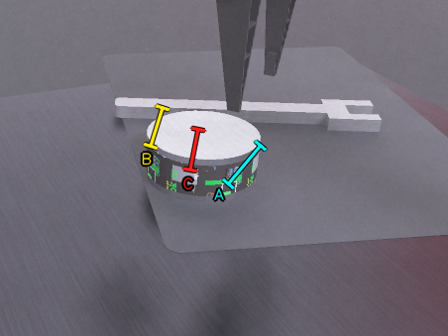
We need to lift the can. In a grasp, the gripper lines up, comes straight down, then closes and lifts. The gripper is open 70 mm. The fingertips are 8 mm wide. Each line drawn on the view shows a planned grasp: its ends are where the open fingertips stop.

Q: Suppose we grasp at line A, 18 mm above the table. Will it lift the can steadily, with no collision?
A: No
